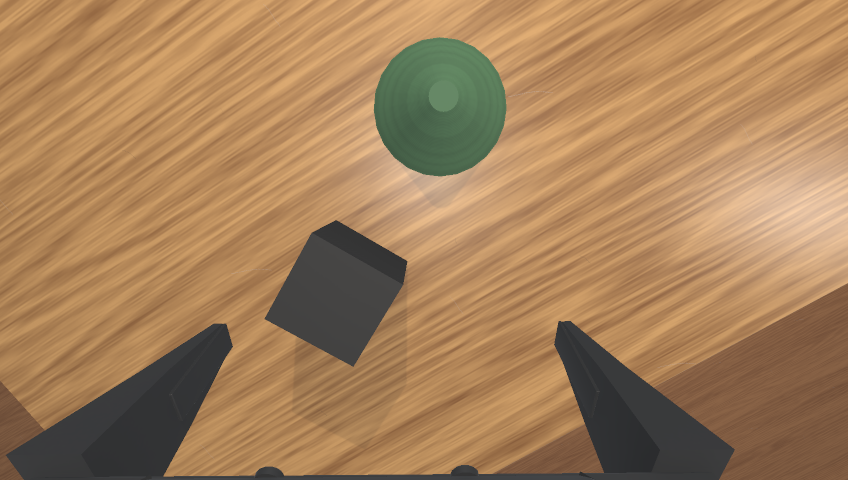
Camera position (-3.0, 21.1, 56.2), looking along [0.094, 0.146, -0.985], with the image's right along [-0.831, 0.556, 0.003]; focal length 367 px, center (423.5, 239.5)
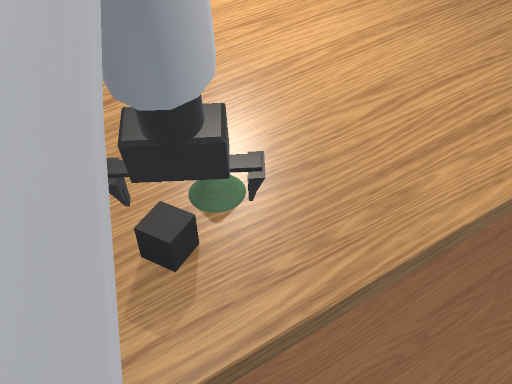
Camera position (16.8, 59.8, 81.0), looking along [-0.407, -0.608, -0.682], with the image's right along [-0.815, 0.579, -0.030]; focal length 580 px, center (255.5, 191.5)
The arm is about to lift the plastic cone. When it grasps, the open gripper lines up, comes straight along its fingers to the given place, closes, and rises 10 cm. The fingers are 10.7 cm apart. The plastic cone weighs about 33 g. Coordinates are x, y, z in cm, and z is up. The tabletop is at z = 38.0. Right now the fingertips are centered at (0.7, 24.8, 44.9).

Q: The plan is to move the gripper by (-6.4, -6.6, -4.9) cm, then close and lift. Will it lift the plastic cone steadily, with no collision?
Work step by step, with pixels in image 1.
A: Open fingertips: (311, 81) and (567, 80)
Their height above the table: 2.0 cm
Way in: clear.
The fingers overlap it by 1.1 cm from their tips.
They meet a corner or a slope.
That's too steep for friction to hold.
Answer: No

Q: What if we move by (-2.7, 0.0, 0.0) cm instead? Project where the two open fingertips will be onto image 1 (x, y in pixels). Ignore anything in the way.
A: (296, 290) and (629, 288)

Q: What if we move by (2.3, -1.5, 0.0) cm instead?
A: (144, 335) and (471, 333)
